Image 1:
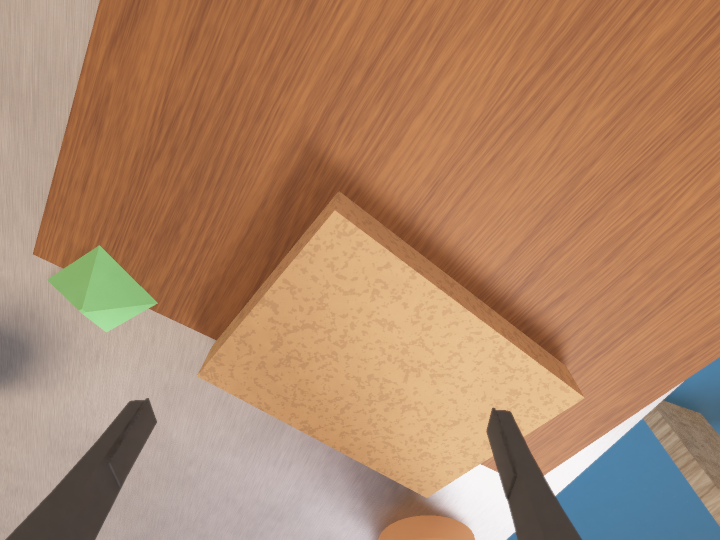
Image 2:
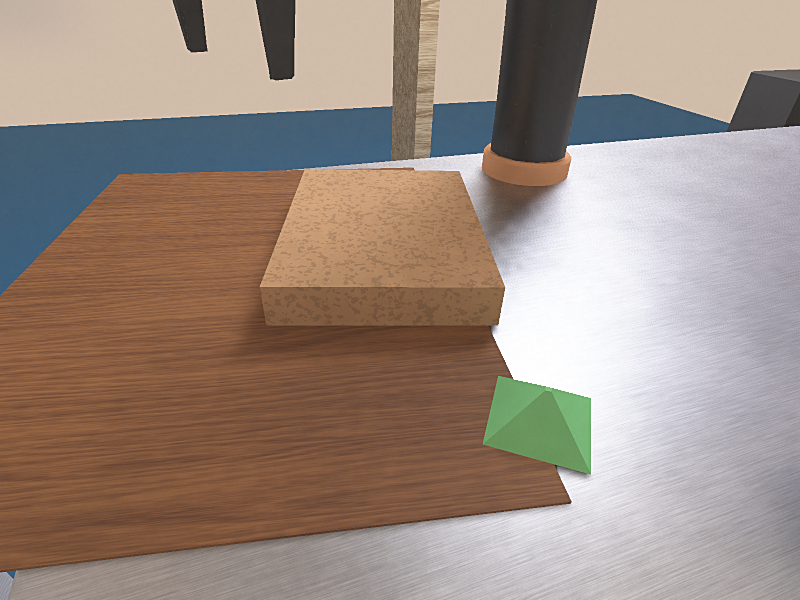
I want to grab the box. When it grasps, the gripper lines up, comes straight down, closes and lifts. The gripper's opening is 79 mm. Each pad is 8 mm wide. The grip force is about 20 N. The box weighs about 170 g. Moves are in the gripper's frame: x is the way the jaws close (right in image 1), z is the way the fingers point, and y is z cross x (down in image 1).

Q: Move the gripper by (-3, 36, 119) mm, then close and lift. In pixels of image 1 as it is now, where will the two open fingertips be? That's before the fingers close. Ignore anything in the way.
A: (268, 278) and (416, 281)

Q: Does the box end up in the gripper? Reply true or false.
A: false

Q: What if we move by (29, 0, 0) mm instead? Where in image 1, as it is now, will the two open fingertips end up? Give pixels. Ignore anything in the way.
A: (276, 413) and (615, 422)

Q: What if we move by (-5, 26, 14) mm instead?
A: (179, 432) and (444, 440)

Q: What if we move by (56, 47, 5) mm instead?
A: (383, 508) and (646, 517)

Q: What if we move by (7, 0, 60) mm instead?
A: (249, 279) and (467, 284)

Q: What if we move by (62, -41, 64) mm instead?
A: (406, 166) and (655, 170)

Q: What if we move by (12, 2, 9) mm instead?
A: (218, 386) and (526, 395)
